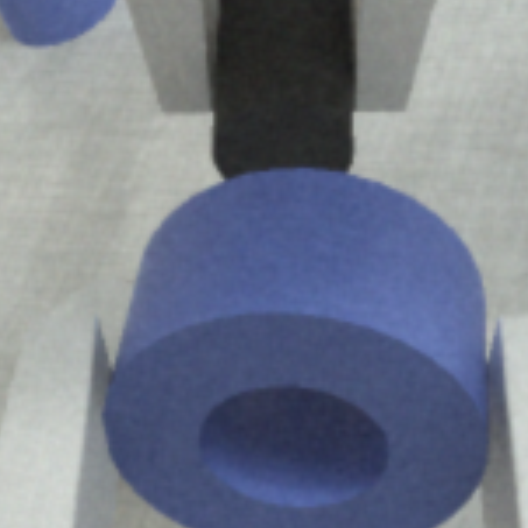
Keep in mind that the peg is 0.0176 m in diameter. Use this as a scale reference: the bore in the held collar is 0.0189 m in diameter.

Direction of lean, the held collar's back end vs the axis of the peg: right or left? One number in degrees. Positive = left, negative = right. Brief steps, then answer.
Leading end at (310, 306)
20 mm back along its center line: (293, 448)
If it were straight, that would be at (309, 470)
The difference has a component of 16.7 px left
At about 10.02 px/mm, that's 16.7 / 10.02 = 1.7 mm
Its back end leans asin(1.7 / 20) = 5° that way, so its leading end points right
Final answer: +5
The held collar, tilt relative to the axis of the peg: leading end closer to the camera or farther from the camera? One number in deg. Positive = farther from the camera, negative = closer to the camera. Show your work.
Leading end at (310, 306)
20 mm back along its center line: (293, 448)
If it were straight, that would be at (309, 470)
The difference has a component of 17.4 px closer to the camera
At about 4.53 px/mm, that's 17.4 / 4.53 = 3.8 mm
Its back end leans asin(3.8 / 20) = 11° that way, so its leading end points farther from the camera
Final answer: +11
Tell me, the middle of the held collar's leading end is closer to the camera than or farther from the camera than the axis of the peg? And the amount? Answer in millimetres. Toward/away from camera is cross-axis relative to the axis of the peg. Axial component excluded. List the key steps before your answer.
Leading end at (310, 306), peg at (282, 154)
Gap along the axis ≈ 24.9 mm
Pushed straight on, it lands at (310, 134)
Its miss has a component of 20.2 px closer to the camera
Scale that way ≈ 5.66 px/mm
Offset = 20.2 / 5.66 = 3.6 mm
Final answer: 3.6 mm closer
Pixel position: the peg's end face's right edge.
(354, 154)
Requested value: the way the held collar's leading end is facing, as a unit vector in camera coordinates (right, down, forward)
[0.09, -0.76, 0.65]
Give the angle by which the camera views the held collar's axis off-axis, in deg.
45
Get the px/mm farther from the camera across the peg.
5.5
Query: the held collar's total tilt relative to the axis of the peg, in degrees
12
